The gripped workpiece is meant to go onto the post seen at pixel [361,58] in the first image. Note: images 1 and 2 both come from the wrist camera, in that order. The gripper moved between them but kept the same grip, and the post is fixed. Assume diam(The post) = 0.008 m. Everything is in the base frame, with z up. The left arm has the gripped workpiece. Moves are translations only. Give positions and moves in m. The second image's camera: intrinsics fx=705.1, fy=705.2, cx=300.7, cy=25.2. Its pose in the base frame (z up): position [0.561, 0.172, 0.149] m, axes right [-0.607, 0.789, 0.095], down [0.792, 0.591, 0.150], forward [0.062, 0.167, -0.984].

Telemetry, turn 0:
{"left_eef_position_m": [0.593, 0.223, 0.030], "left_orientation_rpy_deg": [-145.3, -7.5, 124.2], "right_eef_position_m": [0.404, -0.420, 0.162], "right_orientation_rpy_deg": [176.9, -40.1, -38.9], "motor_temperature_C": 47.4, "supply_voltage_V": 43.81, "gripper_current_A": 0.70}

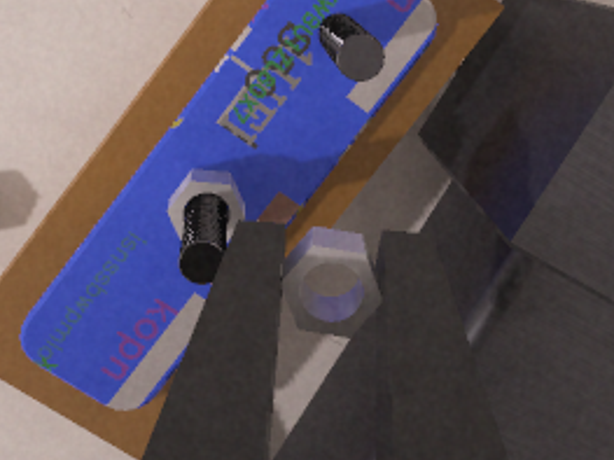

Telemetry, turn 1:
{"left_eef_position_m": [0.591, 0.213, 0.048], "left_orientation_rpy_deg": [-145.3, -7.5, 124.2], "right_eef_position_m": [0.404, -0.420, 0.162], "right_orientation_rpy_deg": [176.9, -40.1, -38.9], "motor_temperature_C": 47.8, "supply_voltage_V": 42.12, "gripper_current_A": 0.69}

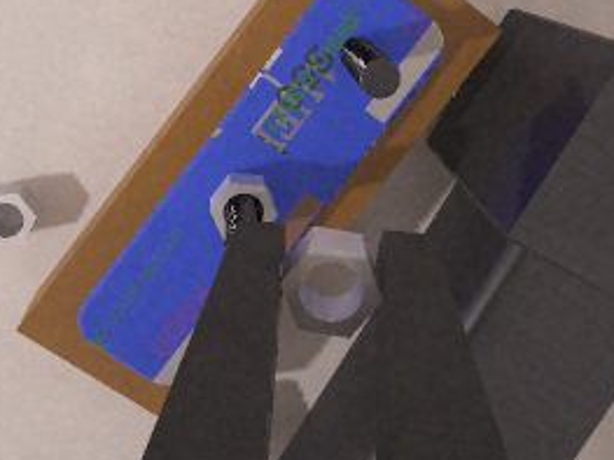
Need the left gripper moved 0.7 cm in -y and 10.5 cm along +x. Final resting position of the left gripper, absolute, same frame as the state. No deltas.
[0.696, 0.206, 0.048]

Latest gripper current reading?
0.69 A
